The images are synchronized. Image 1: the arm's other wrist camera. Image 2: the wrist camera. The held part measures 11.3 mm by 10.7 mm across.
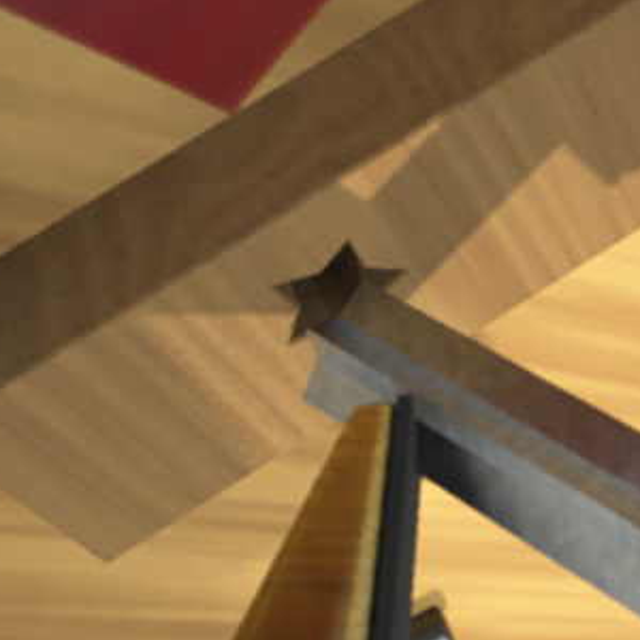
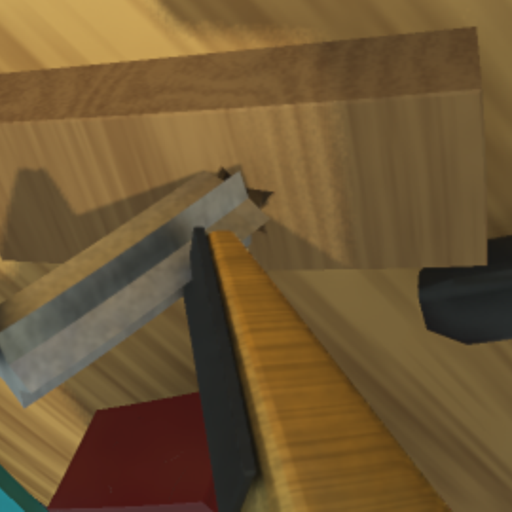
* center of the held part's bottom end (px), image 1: [344, 342]
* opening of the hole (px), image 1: [338, 295]
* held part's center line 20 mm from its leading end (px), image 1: [523, 449]
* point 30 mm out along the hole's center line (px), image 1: [461, 589]
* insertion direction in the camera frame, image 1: [-0.39, -0.54, 0.75]
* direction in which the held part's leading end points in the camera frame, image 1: [-0.78, -0.28, 0.56]
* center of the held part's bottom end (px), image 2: [234, 204]
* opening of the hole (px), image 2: [231, 206]
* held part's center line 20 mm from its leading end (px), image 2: [113, 291]
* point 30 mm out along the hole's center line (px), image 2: [159, 389]
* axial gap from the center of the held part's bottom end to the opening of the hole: 3 mm
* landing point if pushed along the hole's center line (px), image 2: [239, 190]
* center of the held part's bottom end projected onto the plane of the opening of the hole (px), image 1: [335, 321]

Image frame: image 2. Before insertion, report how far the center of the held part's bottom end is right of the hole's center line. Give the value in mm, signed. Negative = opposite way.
0

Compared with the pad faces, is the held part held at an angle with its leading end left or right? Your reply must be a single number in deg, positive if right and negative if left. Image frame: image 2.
52

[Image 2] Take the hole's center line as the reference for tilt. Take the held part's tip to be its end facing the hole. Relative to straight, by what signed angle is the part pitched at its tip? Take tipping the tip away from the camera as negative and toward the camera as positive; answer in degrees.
+9°

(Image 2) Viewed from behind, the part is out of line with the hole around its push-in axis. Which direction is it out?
Clockwise

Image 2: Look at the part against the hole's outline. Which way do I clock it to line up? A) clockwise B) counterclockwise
B

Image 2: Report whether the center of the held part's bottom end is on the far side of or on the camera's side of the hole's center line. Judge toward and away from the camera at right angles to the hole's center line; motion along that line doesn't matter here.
camera's side

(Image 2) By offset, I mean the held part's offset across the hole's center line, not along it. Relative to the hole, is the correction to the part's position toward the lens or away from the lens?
Away from the lens
